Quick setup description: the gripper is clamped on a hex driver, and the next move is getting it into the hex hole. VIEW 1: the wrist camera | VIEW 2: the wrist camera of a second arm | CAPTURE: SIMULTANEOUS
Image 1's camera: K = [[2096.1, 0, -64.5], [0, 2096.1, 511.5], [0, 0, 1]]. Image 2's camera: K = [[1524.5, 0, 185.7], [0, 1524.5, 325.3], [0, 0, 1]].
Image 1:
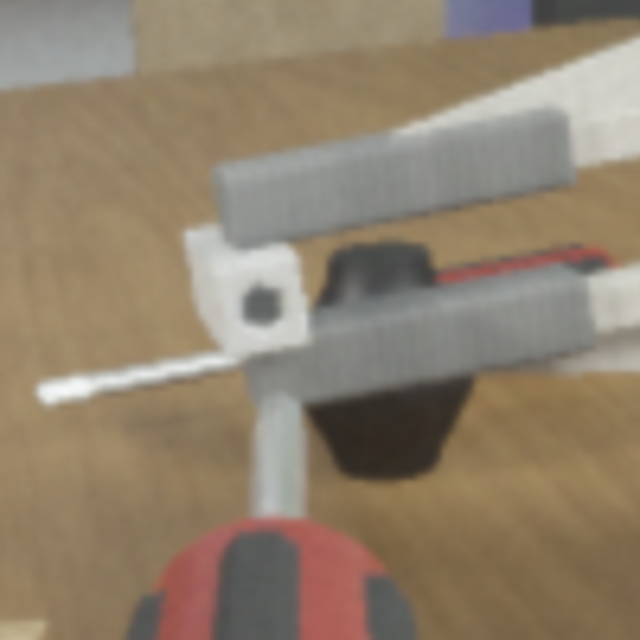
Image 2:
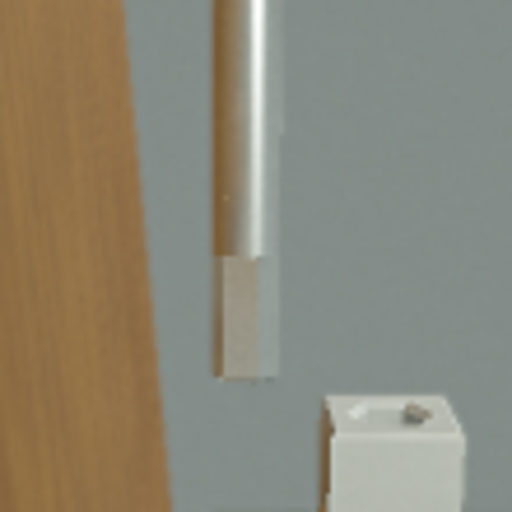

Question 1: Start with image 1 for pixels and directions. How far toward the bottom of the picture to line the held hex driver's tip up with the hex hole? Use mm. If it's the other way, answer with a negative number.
-11.6
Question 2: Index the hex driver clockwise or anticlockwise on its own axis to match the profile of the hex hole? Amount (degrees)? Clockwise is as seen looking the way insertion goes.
Unclear from this view: somewhere between 1° anticlockwise and 33° anticlockwise. I'd look again from closer, or from another side.
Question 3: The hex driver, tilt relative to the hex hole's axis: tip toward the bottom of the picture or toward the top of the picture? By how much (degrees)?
up, 2°
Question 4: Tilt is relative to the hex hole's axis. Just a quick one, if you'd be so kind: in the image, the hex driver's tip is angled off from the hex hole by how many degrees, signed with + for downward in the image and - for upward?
-2°
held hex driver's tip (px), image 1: (279, 413)
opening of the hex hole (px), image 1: (262, 309)
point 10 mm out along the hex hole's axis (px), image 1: (274, 323)
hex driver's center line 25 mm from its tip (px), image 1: (278, 470)
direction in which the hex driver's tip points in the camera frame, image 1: [0.16, -0.28, 0.95]
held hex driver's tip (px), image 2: (245, 378)
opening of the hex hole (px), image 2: (390, 413)
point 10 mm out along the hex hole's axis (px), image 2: (395, 293)
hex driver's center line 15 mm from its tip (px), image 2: (246, 191)
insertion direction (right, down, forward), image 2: [0.00, 0.96, 0.28]
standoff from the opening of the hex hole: 2.9 mm
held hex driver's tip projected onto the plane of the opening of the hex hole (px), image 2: (244, 412)
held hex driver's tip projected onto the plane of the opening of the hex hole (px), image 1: (275, 407)
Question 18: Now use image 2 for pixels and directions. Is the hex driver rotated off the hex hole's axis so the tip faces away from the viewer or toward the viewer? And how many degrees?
toward, 8°
